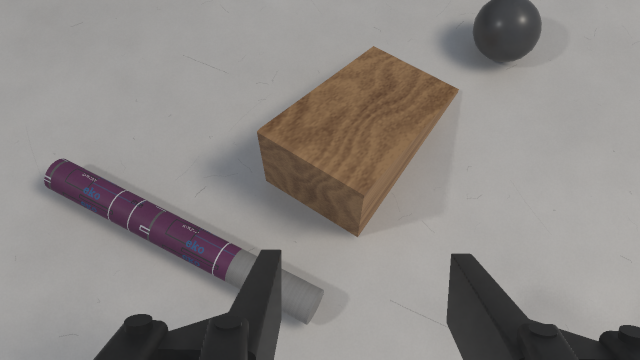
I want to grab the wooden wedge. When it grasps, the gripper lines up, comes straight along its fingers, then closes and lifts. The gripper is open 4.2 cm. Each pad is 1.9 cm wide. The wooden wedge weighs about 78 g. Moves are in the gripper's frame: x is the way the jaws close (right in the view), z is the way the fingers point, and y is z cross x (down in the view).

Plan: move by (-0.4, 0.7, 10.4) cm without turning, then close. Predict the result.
It slips out as the fingers close.
